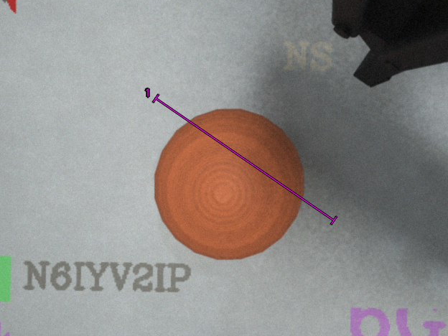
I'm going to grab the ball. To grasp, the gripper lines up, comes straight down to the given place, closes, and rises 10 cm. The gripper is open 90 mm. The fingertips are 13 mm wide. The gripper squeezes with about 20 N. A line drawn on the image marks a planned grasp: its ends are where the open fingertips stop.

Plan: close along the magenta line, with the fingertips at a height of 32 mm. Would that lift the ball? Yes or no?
Yes
